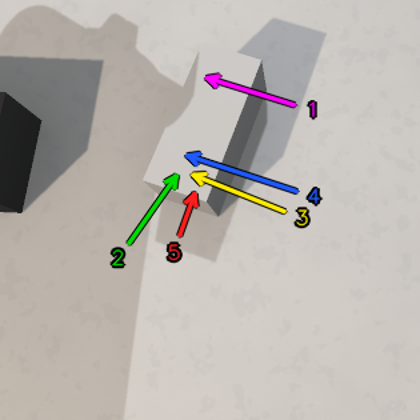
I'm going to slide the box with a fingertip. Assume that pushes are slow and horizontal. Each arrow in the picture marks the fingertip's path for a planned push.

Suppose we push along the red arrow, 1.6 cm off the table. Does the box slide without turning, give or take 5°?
Yes.
